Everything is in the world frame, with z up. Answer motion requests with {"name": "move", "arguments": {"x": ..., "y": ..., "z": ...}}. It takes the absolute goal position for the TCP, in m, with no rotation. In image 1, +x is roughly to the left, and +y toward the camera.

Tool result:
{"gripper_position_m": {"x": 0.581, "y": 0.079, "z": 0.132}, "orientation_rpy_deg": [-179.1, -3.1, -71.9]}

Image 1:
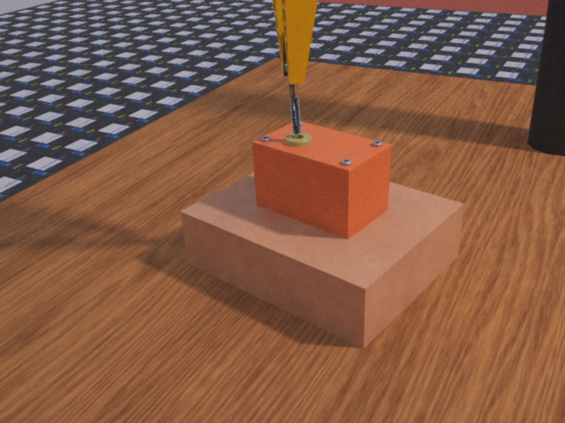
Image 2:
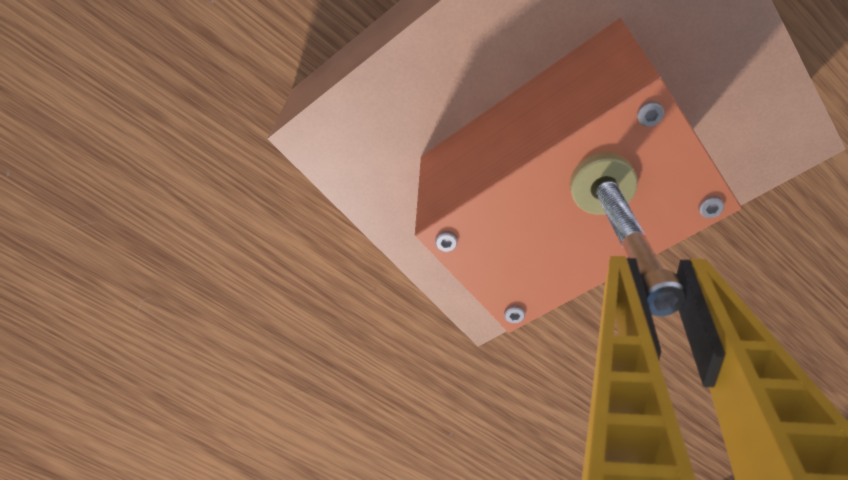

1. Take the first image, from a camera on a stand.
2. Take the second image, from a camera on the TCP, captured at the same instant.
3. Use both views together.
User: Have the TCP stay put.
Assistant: {"name": "move", "arguments": {"x": 0.581, "y": 0.079, "z": 0.132}}
